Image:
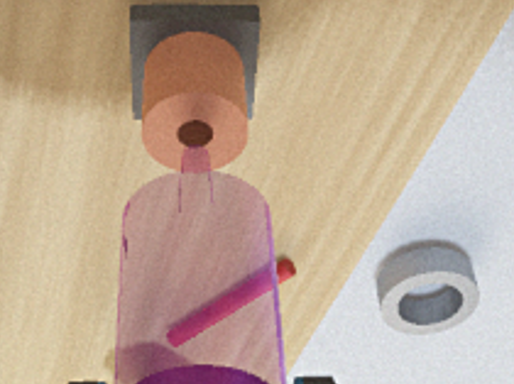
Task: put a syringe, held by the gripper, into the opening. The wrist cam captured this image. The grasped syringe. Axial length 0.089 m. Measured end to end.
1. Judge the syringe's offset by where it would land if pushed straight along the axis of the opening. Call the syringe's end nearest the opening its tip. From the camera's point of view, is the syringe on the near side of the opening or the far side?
The far side.

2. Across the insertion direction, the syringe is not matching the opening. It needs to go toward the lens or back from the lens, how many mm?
Toward the lens, 3.4 mm.

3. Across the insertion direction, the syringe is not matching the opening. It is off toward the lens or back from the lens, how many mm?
Back from the lens, 3.4 mm.
